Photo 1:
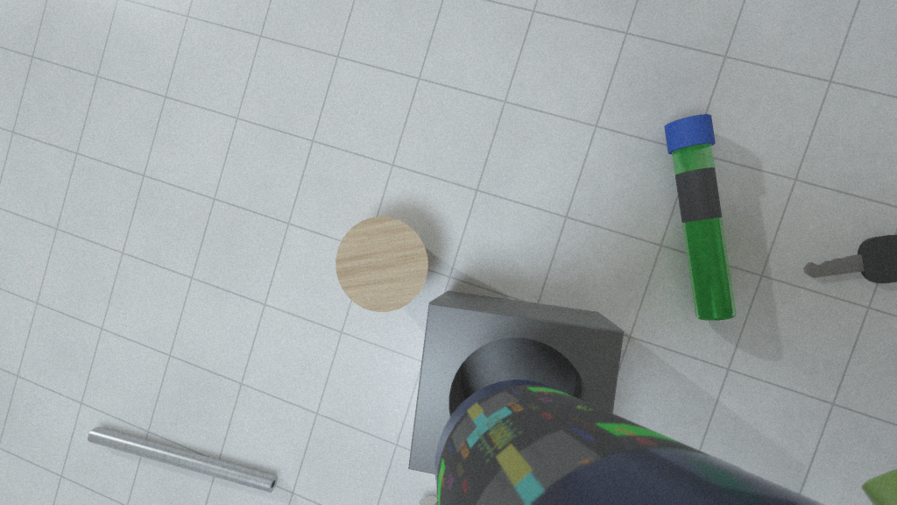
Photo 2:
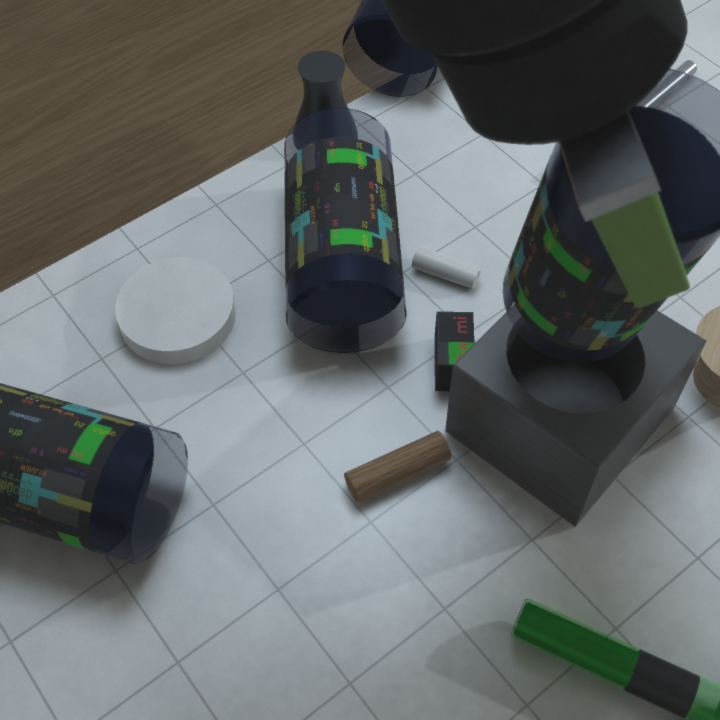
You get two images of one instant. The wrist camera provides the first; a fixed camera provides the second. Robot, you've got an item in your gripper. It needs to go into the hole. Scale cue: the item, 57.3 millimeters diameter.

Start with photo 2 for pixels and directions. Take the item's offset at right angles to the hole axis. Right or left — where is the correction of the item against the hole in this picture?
Right
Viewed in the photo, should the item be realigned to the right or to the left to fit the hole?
Right
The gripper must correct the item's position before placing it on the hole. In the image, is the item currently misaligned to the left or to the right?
To the left
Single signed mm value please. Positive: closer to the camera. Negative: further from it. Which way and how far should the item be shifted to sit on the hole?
2.0
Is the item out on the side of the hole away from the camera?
Yes
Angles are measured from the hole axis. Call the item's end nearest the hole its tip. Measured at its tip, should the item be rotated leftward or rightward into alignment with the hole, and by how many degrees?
Rightward, 7°
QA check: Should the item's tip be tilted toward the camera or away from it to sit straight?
The tip should be tilted 15° toward the camera.
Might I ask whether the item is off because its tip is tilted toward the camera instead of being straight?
No
